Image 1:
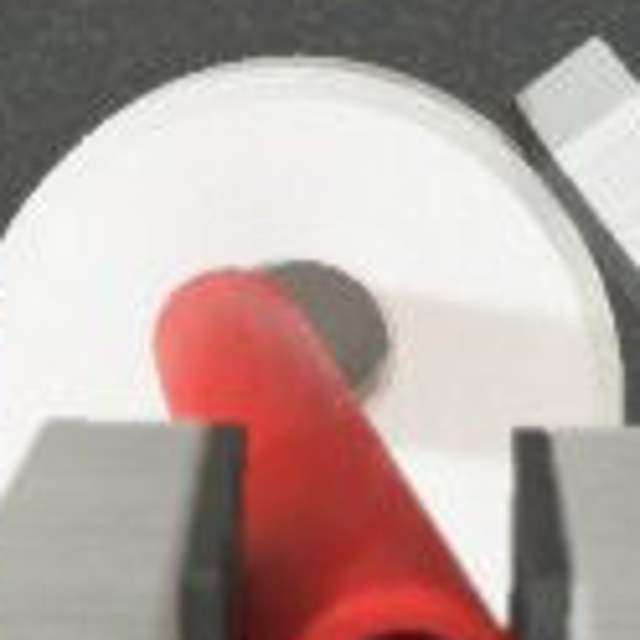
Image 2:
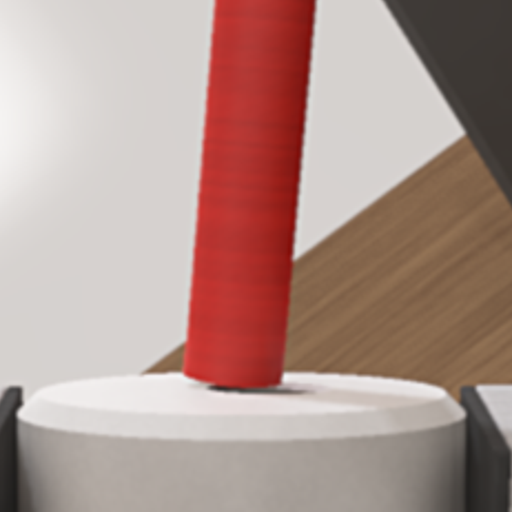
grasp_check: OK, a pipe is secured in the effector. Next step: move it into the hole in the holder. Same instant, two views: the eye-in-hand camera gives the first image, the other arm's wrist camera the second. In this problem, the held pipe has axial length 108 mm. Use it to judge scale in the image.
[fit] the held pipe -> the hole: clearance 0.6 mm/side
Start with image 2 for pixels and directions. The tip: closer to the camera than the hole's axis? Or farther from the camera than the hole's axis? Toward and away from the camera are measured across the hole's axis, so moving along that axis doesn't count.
farther
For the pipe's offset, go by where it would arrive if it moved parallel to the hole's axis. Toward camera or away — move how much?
3.3 mm toward the camera.
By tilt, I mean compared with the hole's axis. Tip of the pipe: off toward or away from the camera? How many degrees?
Away, 4°
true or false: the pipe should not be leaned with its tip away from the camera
true
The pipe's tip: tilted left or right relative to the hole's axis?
left
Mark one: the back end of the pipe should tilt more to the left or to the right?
left
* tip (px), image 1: (229, 344)
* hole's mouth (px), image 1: (302, 347)
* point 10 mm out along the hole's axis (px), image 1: (299, 367)
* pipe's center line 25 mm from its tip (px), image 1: (255, 400)
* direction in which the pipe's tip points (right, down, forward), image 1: [-0.14, -0.09, 0.99]
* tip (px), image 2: (232, 378)
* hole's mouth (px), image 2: (269, 388)
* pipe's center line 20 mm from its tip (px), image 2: (248, 195)
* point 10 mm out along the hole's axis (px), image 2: (269, 294)
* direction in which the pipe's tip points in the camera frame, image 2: [-0.09, 0.99, 0.12]
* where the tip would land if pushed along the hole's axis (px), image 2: (232, 385)
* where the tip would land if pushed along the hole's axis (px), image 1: (229, 342)
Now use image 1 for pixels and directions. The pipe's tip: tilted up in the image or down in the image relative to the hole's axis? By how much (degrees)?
0 deg
